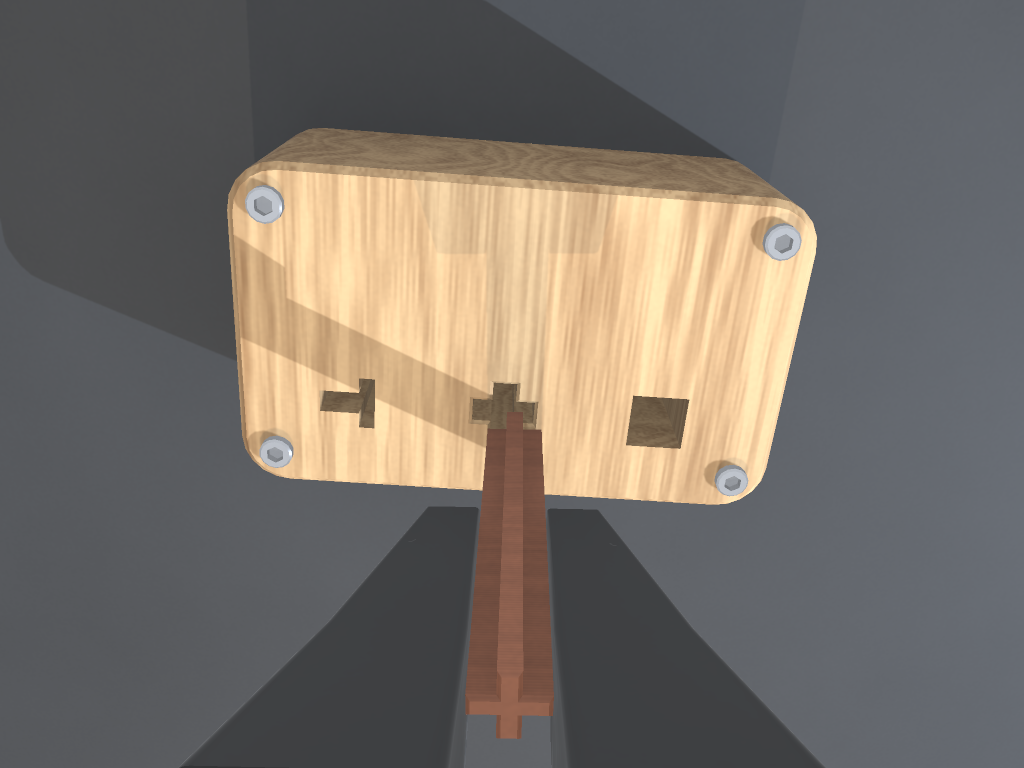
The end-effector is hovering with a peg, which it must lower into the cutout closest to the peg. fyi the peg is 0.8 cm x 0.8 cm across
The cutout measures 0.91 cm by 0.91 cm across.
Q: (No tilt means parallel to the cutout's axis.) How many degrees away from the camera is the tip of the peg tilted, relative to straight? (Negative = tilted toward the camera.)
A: 2°
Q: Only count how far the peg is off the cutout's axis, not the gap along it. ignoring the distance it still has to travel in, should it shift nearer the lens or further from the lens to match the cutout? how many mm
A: nearer the lens, 4 mm
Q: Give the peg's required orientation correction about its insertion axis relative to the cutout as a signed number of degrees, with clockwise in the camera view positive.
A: 3°
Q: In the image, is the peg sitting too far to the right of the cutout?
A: Yes
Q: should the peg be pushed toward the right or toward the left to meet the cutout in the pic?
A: toward the left
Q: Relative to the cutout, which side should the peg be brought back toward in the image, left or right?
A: Left
